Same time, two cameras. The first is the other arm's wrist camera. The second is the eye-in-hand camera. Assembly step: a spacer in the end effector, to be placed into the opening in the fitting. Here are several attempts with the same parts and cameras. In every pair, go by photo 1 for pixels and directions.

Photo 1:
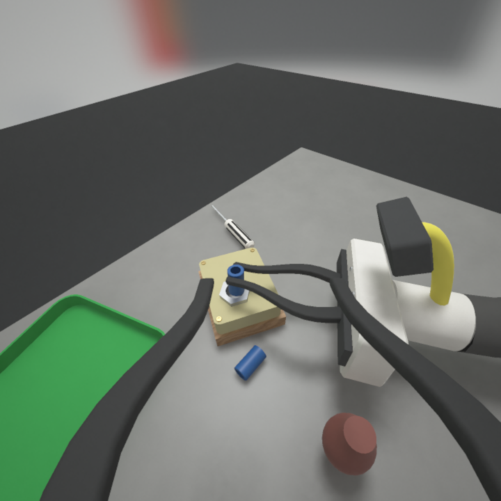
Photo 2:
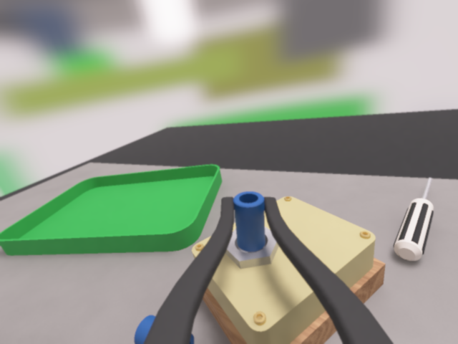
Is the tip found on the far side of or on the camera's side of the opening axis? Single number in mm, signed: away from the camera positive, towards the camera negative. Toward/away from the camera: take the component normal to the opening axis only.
-1

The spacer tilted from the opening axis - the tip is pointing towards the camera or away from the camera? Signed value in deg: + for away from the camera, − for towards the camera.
-4.7

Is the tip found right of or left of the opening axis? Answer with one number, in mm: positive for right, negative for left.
+2

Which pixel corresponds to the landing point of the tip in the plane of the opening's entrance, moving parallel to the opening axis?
(236, 290)

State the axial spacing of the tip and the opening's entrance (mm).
1 mm

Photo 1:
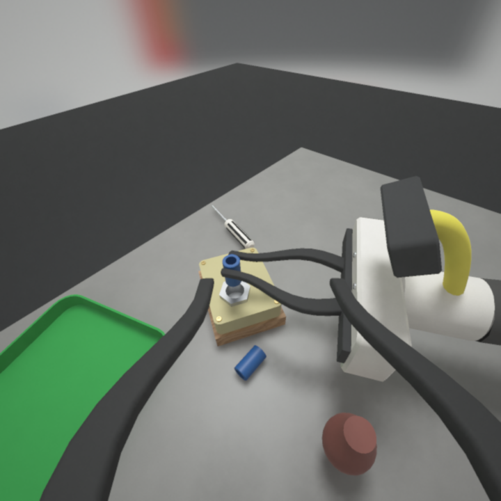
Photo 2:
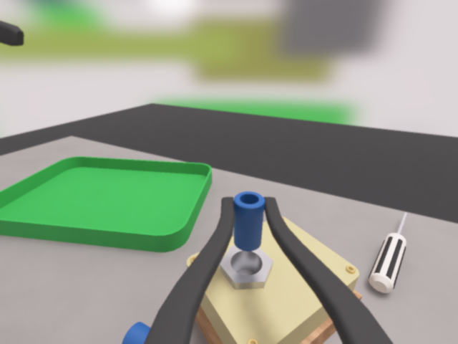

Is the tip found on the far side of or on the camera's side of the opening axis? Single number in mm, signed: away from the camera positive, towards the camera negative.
0

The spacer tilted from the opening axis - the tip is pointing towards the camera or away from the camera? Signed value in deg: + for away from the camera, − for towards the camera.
0.0

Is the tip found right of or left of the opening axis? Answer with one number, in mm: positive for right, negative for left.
0

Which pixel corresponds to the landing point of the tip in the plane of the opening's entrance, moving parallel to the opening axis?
(234, 290)

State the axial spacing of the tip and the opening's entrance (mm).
17 mm

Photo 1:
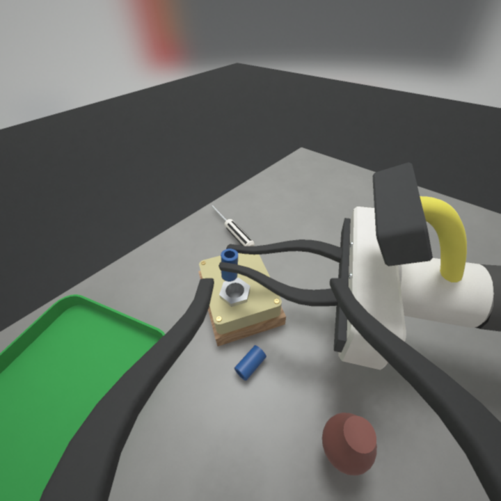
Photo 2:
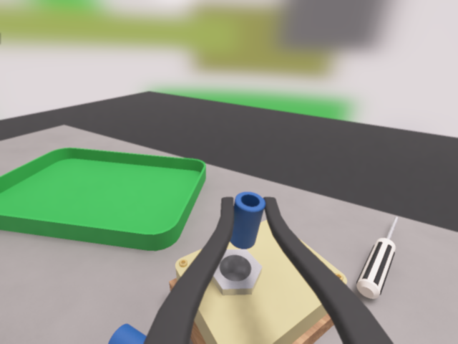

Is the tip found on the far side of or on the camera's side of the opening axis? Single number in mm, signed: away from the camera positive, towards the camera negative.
+5

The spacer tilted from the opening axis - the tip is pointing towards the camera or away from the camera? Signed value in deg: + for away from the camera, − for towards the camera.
-2.3

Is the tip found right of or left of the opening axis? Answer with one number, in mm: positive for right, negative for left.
-4

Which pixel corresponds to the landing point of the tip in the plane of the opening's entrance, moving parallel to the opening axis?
(231, 286)

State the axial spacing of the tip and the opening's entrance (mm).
19 mm

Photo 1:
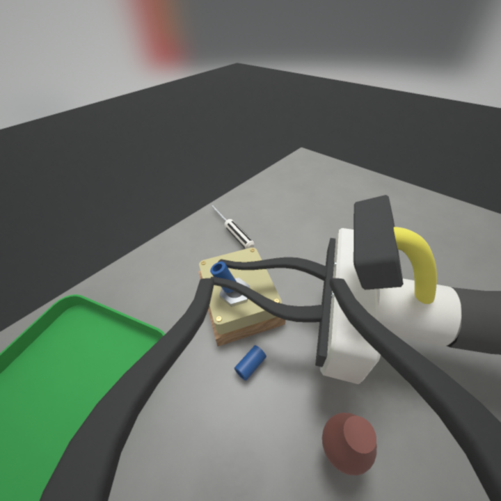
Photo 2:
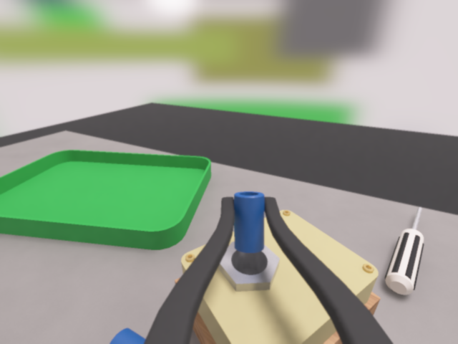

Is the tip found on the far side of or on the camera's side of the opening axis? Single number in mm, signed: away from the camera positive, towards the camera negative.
+2

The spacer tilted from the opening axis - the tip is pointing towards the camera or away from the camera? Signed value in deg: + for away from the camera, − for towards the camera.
-8.5

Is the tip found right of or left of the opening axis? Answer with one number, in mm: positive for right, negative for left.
-4

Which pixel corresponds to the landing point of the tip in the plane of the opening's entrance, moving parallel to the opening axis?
(230, 289)

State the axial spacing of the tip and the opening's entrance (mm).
5 mm
